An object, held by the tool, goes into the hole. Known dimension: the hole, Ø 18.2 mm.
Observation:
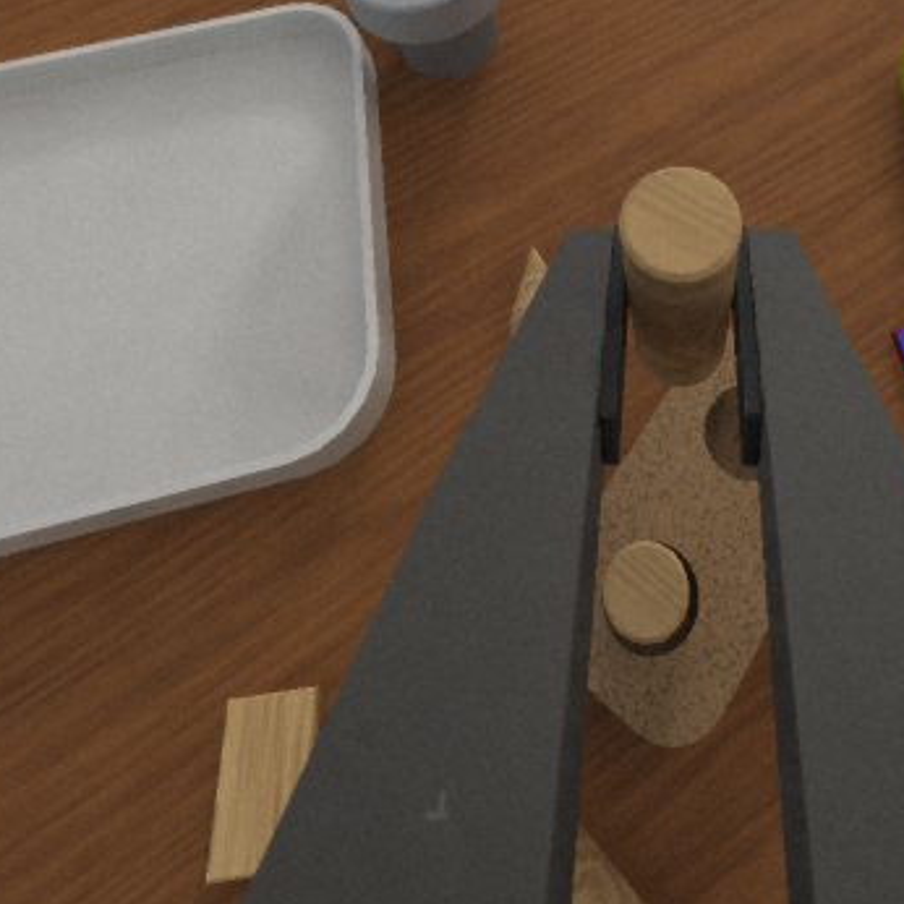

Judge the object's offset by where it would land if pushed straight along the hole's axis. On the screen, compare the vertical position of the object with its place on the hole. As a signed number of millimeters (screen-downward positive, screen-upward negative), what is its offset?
-3.3 mm
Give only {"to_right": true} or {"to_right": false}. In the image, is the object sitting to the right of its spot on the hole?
{"to_right": false}
